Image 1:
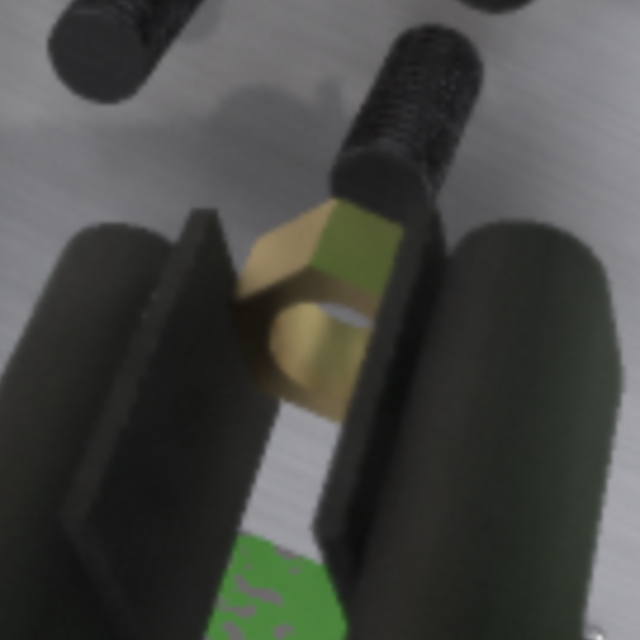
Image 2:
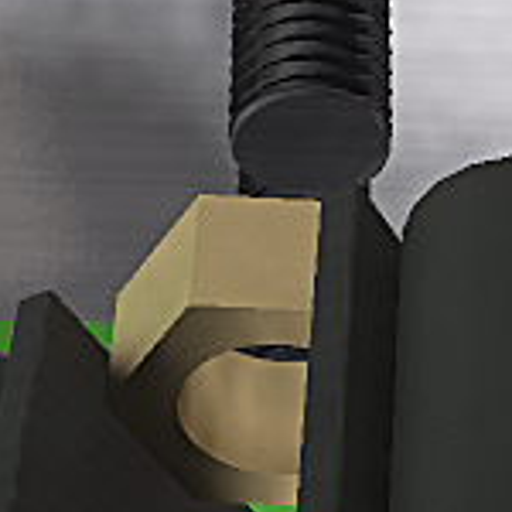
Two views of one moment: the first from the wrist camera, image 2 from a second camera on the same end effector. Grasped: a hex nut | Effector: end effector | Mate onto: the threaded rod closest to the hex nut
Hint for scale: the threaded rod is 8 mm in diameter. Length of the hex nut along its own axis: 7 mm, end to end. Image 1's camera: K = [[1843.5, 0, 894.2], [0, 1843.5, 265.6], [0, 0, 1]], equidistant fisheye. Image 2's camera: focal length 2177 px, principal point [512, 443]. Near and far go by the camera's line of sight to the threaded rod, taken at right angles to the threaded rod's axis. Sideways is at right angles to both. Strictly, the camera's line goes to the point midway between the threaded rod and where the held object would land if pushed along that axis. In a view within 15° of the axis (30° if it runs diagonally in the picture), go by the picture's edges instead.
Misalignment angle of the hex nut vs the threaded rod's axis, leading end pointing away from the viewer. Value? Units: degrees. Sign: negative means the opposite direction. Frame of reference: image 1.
-6.0

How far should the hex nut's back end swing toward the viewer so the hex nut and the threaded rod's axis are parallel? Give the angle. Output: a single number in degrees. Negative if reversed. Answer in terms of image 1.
6.0

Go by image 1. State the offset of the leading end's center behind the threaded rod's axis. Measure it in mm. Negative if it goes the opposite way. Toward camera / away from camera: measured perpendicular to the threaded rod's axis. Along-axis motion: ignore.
0.3
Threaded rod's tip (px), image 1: [379, 193]
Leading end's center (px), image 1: [359, 281]
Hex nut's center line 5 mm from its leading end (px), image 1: [339, 332]
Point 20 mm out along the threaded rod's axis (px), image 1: [302, 370]
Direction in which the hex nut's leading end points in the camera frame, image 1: [0.04, -0.66, 0.75]
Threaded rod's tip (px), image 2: [310, 147]
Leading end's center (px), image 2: [284, 298]
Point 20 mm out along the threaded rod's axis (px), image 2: [307, 501]
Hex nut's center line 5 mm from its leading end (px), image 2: [279, 380]
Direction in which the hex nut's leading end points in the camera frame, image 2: [-0.03, -0.76, 0.64]
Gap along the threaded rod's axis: 9.3 mm
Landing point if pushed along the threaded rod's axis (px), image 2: [287, 142]
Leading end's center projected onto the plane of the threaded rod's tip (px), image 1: [392, 203]

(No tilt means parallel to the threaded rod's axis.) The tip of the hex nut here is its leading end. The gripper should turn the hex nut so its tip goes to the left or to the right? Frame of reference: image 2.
So the tip goes to the left.

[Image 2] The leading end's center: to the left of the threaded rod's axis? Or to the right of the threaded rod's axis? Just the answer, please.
Left
